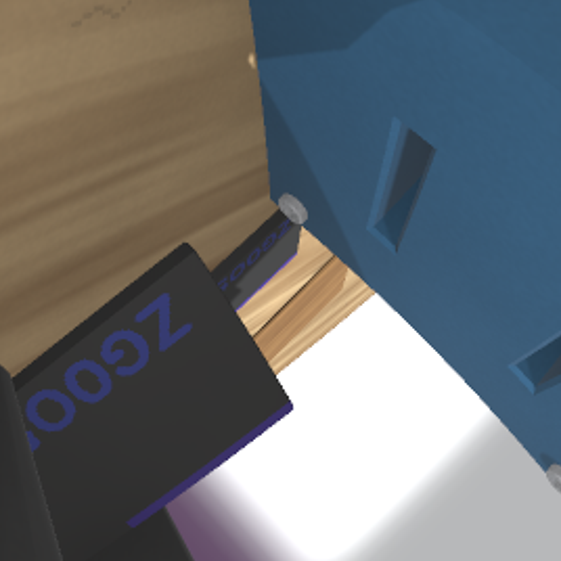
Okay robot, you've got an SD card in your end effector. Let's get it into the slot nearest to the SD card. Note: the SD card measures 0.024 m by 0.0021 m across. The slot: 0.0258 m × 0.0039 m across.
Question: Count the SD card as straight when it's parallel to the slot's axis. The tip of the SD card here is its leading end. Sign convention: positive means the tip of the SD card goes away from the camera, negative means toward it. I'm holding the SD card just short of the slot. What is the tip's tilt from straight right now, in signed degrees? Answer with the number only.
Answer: -3
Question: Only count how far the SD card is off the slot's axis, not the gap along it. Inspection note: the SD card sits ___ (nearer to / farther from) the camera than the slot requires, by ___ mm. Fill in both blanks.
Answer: Nearer to, 7 mm
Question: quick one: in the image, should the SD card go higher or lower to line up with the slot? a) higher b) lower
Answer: b
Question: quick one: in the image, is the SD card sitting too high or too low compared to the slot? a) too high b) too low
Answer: a
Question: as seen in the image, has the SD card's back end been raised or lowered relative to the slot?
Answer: it's been raised.
